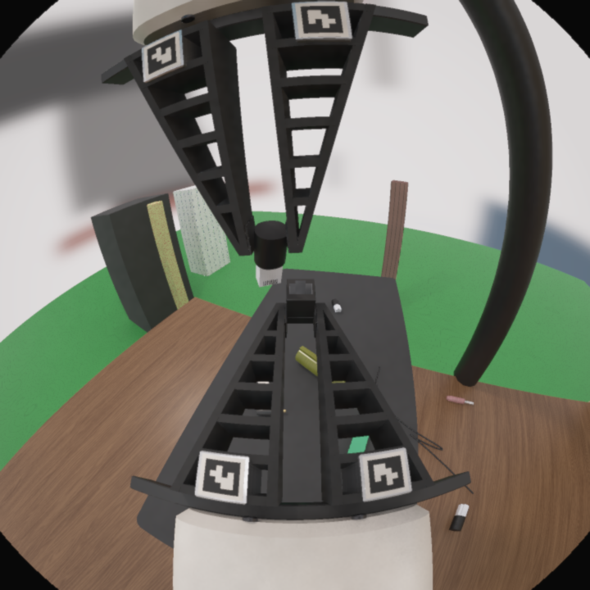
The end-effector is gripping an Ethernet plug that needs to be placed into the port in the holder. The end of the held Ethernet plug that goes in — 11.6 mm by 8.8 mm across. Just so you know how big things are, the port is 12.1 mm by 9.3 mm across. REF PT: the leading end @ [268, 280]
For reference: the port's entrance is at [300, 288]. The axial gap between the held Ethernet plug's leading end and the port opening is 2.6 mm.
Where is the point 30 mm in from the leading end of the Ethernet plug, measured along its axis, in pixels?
[271, 235]
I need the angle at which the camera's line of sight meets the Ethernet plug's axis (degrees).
41.6°
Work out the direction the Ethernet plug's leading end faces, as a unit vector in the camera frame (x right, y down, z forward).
[-0.12, 0.62, 0.78]
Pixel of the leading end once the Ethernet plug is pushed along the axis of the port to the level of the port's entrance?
[268, 283]
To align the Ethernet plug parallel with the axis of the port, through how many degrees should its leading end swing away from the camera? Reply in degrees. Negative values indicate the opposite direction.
-0.6
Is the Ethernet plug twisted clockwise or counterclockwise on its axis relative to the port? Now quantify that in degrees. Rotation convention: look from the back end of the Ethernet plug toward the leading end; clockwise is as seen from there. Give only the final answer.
Counterclockwise, 20.5°
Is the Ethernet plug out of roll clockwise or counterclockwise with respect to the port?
Counterclockwise
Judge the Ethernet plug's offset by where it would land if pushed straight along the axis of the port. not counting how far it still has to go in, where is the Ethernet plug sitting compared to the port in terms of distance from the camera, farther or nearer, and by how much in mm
farther, 4.5 mm
